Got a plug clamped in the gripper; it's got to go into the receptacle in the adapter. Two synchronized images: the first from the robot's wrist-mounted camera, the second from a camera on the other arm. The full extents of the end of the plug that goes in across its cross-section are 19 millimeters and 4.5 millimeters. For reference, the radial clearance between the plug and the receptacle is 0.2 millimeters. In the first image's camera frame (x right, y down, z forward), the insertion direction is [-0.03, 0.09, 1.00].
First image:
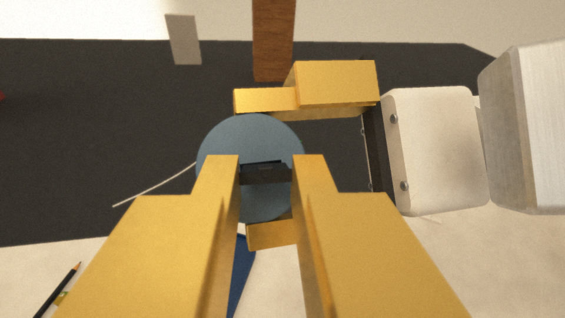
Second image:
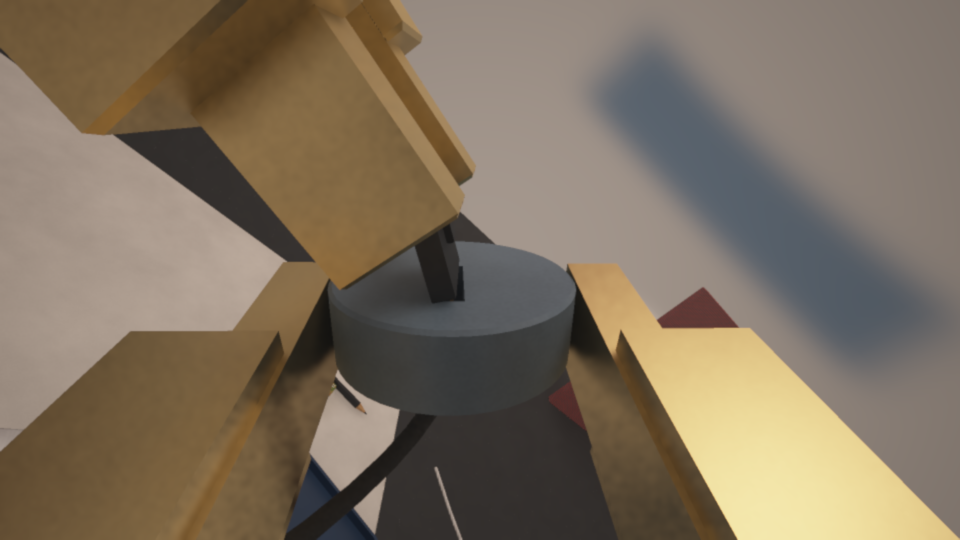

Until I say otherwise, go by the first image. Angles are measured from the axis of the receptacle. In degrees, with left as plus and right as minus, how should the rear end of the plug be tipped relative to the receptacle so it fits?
+4°

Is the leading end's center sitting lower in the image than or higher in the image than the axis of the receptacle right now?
lower

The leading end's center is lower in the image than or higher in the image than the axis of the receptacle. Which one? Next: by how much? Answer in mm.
1 mm lower

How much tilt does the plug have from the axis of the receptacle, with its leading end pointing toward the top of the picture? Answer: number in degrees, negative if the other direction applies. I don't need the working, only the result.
+14

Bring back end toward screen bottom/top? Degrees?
Toward screen top, 14°

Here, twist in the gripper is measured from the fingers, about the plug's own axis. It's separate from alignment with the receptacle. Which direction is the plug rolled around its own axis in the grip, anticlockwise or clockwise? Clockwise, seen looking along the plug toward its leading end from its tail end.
anticlockwise
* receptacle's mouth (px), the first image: (260, 167)
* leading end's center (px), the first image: (264, 168)
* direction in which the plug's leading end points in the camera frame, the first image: [-0.10, -0.15, 0.98]
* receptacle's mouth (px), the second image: (451, 281)
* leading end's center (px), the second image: (447, 280)
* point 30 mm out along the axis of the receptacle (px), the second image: (452, 127)
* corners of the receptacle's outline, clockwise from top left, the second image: (441, 265), (462, 265), (464, 301), (438, 301)
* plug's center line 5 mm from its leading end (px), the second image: (441, 257)
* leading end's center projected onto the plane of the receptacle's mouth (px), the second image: (447, 284)
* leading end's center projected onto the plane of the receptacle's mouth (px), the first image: (264, 168)

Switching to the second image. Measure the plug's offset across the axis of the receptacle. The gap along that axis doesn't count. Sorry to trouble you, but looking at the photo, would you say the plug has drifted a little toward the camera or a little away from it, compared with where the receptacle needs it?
toward

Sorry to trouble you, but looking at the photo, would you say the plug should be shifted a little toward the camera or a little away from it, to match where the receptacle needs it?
away

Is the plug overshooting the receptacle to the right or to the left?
left

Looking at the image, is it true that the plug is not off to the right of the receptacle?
Yes

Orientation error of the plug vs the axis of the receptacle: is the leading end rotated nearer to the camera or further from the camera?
further

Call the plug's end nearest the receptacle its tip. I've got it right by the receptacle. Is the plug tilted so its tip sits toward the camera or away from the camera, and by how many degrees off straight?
Tip away from the camera, 2°
